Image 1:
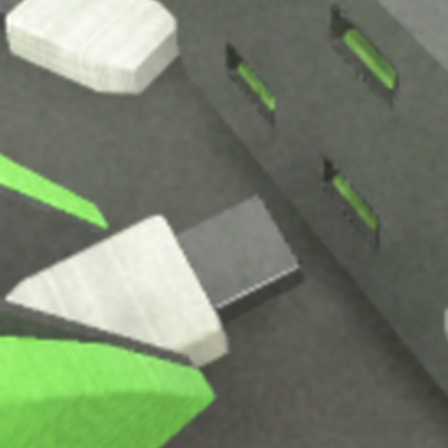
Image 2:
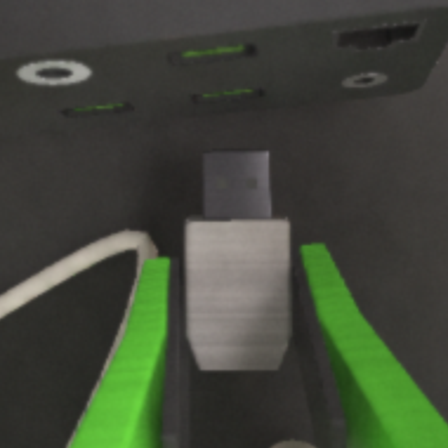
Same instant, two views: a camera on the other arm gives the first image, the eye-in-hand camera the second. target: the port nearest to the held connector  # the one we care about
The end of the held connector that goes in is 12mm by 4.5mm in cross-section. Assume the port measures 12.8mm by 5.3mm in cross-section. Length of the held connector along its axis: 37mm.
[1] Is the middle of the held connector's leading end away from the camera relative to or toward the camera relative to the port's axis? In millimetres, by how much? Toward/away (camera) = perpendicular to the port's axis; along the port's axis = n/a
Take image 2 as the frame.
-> away, 0.8 mm
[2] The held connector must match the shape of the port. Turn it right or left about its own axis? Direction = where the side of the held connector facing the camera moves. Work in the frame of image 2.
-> left
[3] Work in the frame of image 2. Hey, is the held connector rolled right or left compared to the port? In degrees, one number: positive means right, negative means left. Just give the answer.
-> 6
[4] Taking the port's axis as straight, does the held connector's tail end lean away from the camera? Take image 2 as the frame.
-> yes
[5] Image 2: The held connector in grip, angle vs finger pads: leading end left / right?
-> right
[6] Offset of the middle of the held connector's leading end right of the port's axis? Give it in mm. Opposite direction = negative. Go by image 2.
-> 0.5
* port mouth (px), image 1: (349, 201)
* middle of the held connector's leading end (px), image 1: (282, 237)
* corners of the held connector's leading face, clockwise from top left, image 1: (258, 193), (301, 265), (306, 282), (264, 211)
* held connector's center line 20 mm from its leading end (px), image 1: (137, 310)
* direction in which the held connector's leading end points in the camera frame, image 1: [0.88, -0.45, 0.13]
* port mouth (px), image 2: (228, 95)
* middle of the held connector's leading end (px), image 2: (236, 150)
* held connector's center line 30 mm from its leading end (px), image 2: (238, 322)
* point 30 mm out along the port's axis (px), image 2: (243, 264)
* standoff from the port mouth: 10.2 mm
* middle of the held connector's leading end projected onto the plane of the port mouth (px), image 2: (231, 96)
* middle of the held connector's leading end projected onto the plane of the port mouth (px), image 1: (351, 208)
